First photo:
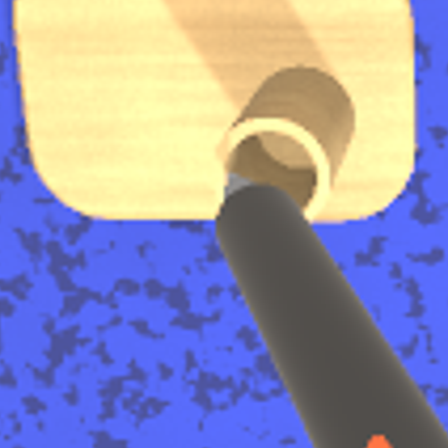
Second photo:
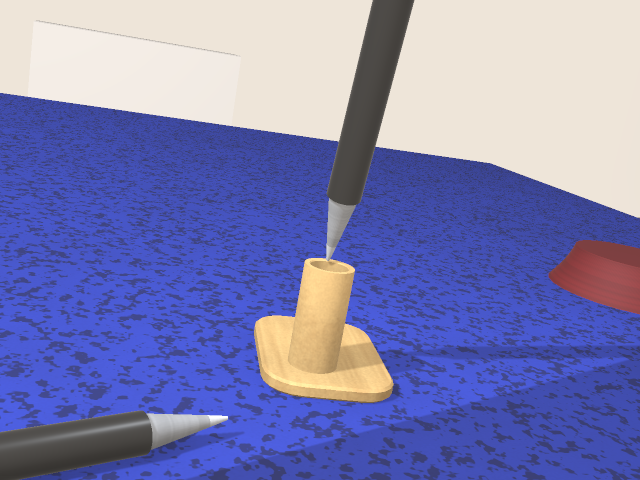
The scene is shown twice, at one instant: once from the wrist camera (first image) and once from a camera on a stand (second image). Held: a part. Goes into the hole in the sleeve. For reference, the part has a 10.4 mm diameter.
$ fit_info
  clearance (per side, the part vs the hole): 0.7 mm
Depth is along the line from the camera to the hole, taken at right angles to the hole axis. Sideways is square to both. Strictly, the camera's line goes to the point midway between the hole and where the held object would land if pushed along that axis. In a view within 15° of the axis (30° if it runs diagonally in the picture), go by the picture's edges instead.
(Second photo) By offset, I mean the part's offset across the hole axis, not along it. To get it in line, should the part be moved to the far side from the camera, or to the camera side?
To the camera side, 5.1 mm.
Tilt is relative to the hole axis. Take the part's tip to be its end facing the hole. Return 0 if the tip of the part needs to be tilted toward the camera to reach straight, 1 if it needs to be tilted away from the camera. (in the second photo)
0
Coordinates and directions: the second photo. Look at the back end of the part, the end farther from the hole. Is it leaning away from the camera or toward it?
Toward it
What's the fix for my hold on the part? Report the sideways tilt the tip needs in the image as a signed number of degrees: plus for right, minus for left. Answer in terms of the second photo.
3°
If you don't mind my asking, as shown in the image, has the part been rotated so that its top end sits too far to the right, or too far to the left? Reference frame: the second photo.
Its top end sits 3° too far to the right.
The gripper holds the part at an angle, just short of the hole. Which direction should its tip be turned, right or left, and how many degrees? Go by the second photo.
Right, 3 degrees
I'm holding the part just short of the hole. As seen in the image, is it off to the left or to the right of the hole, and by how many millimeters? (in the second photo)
To the left, 1.0 mm
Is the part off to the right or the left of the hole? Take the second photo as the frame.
It's off to the left.
